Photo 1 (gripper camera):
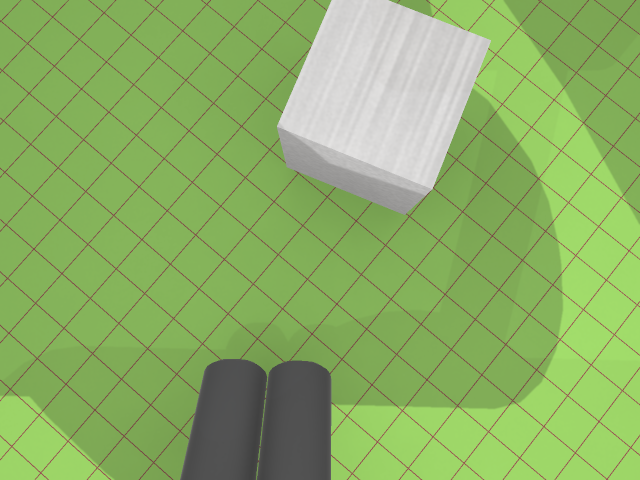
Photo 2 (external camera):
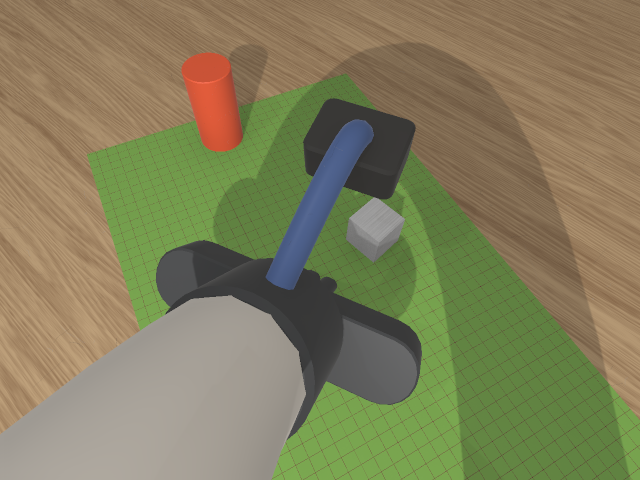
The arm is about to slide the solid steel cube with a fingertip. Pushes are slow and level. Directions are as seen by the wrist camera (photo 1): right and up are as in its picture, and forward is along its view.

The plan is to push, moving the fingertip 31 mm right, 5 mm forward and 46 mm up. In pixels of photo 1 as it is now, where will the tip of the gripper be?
[412, 153]

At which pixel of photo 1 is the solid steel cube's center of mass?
[375, 111]

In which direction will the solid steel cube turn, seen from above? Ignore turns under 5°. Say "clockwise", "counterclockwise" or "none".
counterclockwise

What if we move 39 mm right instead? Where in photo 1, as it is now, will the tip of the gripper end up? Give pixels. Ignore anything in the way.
[454, 372]

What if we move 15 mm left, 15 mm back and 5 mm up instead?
[178, 362]

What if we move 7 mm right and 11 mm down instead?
[299, 425]
